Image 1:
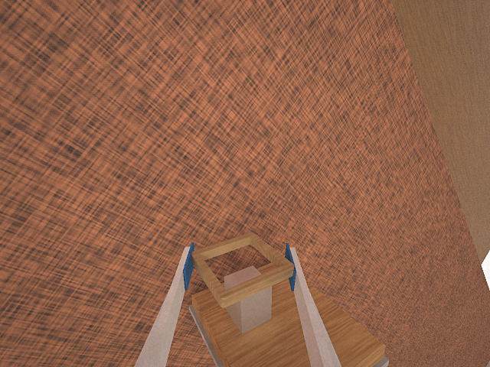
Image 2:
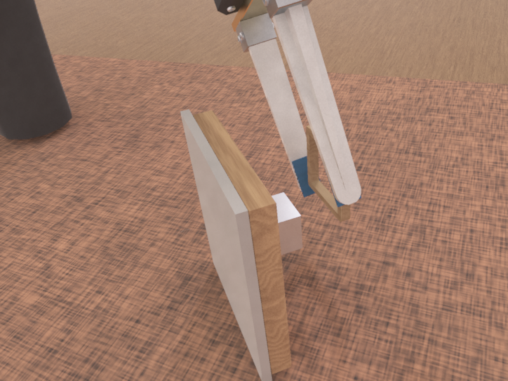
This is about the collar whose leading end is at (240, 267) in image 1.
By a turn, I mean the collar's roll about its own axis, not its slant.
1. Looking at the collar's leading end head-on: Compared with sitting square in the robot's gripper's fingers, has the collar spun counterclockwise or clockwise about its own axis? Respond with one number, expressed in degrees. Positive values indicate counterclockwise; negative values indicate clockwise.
-29.6

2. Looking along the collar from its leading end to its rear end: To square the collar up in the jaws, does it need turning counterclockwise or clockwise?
counterclockwise

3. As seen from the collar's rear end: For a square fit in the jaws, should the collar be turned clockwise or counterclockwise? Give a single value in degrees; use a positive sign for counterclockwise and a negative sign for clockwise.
-29.6

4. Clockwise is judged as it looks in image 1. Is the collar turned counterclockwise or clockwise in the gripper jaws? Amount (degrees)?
29.6° counterclockwise
